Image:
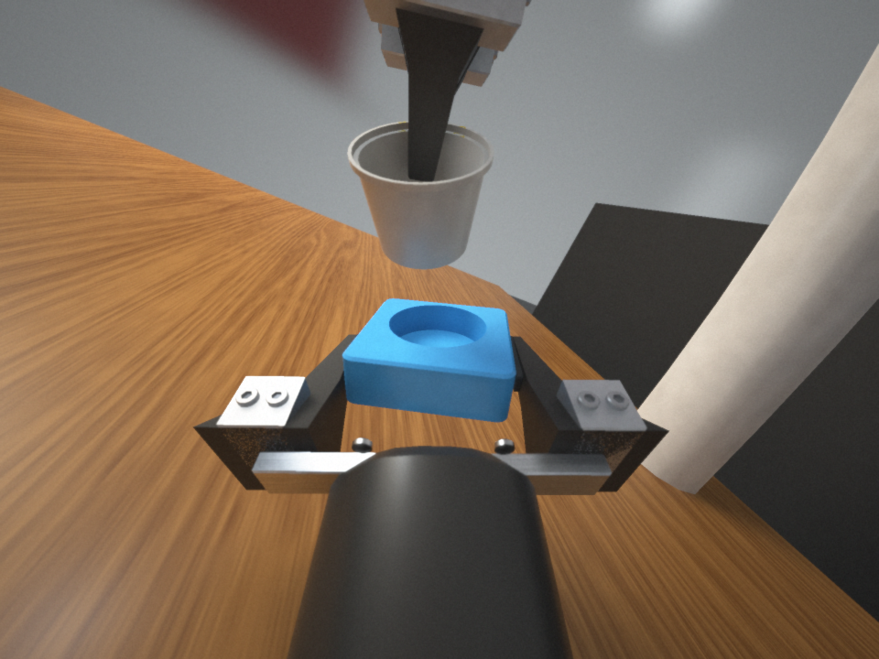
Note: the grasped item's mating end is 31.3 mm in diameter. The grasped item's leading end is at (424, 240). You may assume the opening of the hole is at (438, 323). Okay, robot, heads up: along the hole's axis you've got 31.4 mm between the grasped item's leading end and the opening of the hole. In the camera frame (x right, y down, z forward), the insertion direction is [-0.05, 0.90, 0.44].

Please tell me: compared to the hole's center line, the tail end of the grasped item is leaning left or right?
left
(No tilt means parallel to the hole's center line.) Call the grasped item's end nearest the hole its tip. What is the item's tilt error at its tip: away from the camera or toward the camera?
The tip is off by 26° away from the camera.
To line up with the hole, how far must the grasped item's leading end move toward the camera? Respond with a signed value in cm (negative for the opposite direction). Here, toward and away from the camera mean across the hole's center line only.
0.32
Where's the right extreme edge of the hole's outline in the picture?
(486, 325)
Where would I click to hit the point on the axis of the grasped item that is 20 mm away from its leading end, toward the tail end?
(422, 186)
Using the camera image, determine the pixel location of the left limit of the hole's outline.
(389, 321)
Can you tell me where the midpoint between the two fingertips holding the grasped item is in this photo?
(420, 180)
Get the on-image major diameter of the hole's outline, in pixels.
97
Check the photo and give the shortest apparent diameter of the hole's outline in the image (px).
42
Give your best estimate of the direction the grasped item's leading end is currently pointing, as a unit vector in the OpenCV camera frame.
[-0.01, 0.62, 0.79]
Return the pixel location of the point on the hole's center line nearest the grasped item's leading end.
(442, 243)
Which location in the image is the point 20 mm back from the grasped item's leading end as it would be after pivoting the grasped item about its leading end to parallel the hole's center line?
(426, 179)
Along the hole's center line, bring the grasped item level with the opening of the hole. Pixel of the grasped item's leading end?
(421, 319)
